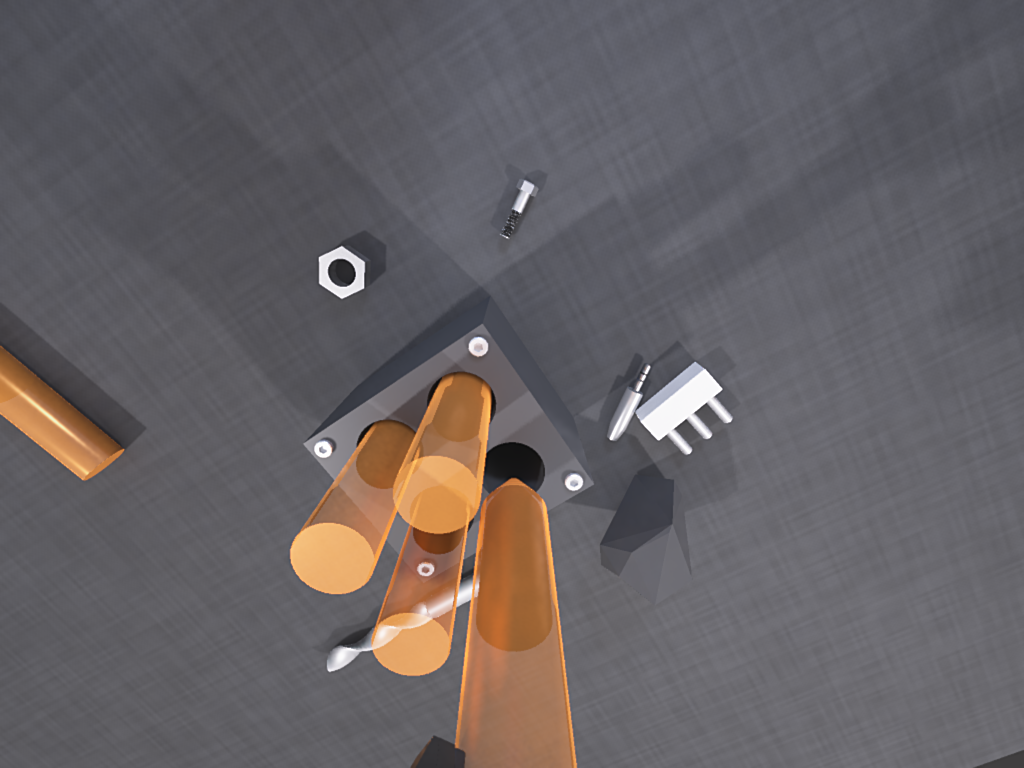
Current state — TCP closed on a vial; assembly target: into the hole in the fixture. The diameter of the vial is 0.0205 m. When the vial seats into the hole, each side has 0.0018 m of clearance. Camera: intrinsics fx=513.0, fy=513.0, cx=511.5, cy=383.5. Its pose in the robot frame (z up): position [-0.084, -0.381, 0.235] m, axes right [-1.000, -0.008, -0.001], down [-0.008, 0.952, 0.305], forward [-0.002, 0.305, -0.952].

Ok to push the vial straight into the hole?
Yes. It's lined up and straight, so guide it straight in.

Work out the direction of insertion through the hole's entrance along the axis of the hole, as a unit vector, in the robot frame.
[0.00, 0.00, -1.00]

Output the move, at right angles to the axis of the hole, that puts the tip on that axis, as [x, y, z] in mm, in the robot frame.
[0.6, 1.1, 0.0]

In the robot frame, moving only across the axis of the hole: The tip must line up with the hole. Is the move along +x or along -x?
+x

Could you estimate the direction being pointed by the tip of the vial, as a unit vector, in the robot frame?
[0.00, 0.00, -1.00]
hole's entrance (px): (512,472)
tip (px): (513,485)
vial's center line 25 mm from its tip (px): (513,526)
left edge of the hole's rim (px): (478,472)
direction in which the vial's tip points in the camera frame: [0.00, -0.31, 0.95]
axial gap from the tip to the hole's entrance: 11.2 mm
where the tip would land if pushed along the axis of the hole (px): (513,469)
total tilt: 0°
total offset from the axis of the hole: 1.2 mm
